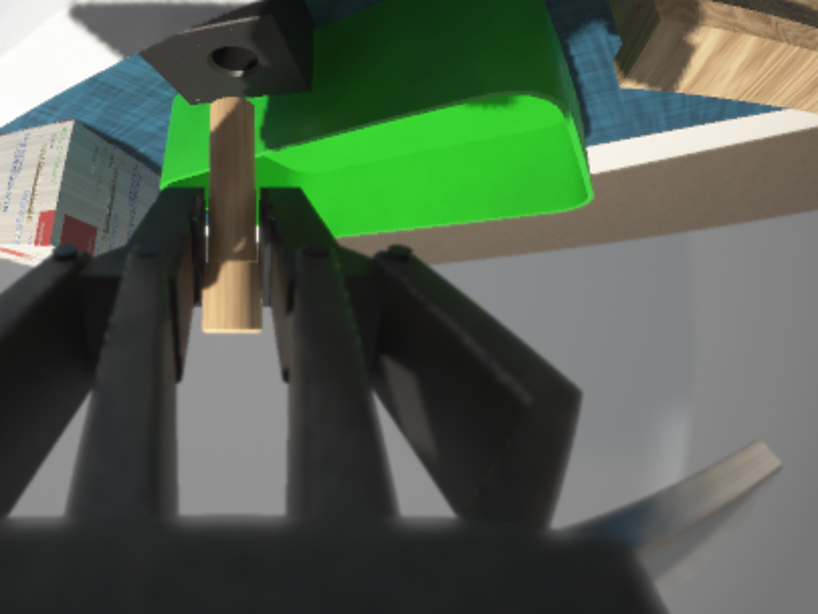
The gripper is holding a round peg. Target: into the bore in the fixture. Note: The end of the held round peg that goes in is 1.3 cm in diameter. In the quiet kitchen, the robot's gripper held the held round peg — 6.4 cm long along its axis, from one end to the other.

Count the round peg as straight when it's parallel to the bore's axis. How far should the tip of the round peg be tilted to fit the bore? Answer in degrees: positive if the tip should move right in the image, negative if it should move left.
+5.5°

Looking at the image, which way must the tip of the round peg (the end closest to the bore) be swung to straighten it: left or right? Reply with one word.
right

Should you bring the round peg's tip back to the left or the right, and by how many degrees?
The right, 5.5°
